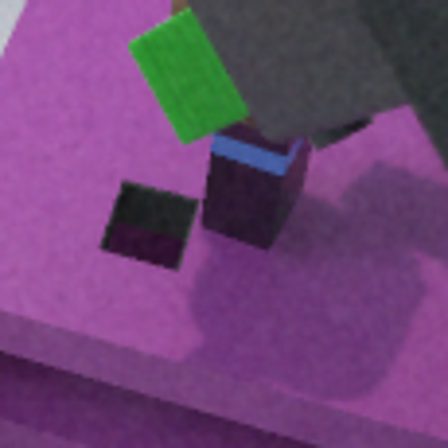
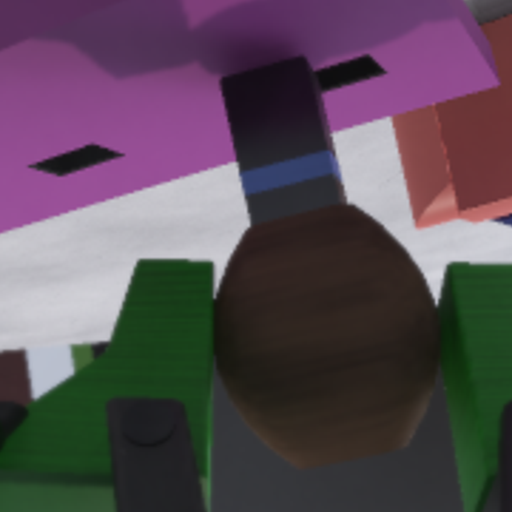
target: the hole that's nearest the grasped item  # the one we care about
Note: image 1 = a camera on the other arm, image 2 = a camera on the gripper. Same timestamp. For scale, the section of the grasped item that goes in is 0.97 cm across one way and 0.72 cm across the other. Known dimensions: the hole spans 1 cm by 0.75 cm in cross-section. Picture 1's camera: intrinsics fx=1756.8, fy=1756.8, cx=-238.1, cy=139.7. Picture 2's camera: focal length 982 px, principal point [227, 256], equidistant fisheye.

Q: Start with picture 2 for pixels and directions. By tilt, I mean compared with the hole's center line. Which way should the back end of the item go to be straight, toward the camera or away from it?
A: Toward the camera, by 3°.
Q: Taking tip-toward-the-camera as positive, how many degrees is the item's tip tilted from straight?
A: 3 degrees
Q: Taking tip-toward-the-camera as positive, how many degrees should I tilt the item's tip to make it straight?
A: -3 degrees
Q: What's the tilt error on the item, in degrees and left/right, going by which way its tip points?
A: 2° left
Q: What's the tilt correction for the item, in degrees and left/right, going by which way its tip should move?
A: 2° right
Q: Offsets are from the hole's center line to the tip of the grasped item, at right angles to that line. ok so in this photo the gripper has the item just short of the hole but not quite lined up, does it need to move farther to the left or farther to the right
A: farther to the right
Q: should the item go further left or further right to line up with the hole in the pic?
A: further right
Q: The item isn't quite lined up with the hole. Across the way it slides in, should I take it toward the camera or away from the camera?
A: away
